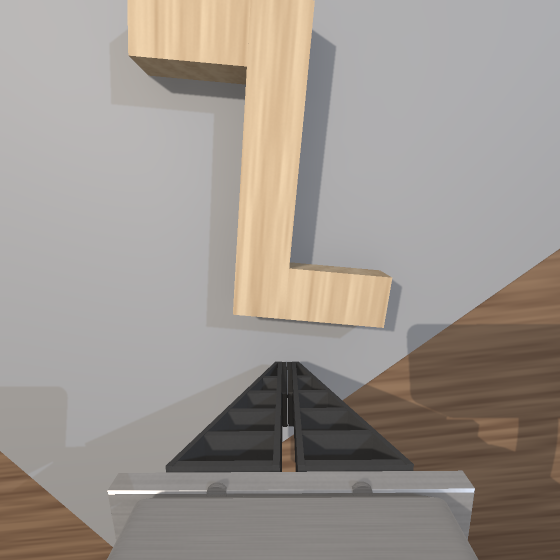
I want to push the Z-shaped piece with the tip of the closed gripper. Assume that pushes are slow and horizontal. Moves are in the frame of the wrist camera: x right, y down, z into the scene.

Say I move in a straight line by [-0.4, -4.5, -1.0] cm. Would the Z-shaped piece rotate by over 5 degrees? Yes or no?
No
